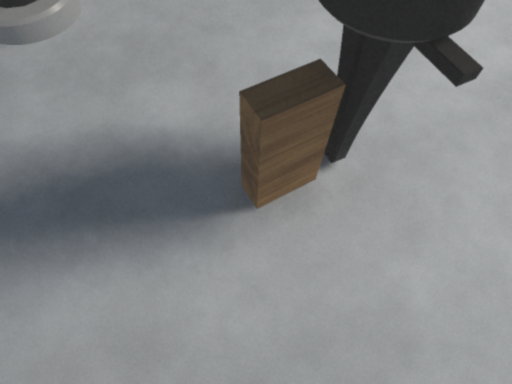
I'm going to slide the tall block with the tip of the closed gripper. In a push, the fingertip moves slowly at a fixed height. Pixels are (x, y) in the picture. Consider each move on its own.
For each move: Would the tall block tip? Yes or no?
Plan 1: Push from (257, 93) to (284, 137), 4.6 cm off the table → Yes
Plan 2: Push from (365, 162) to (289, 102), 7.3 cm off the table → Yes
